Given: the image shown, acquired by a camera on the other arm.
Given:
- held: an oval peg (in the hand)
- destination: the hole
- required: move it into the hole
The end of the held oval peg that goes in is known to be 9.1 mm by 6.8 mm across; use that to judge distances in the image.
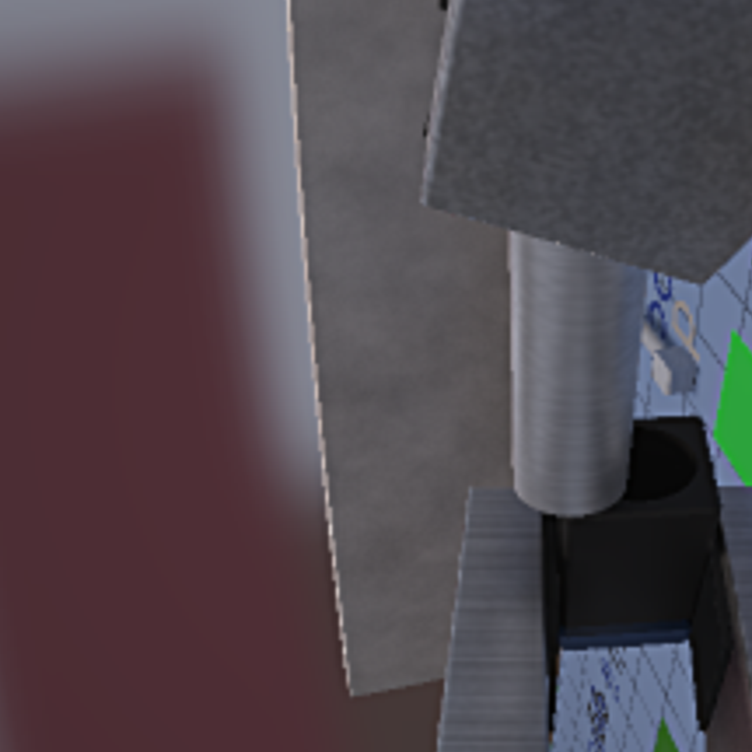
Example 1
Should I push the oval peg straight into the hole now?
No. Roll the oval peg 4° counterclockwise, as seen from its back end. Move the oval peg 5 mm right and 3 mm away from the camera. Then slide it straight in.
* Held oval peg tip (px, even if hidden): [569, 486]
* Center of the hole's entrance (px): [637, 463]
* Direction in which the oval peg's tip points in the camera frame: [0.01, 0.67, 0.74]
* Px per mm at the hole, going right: 12.0

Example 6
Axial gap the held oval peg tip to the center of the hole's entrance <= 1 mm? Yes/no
Yes
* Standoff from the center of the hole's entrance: 0 mm
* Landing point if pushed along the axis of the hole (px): [569, 488]
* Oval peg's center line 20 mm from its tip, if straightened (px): [580, 308]
